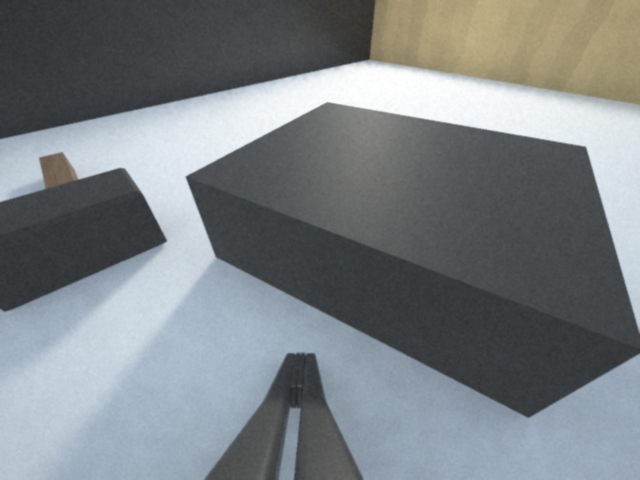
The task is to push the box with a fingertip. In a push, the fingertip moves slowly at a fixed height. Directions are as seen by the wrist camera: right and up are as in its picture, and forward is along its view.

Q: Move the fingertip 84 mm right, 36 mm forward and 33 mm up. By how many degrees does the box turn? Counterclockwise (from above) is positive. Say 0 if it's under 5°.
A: 19
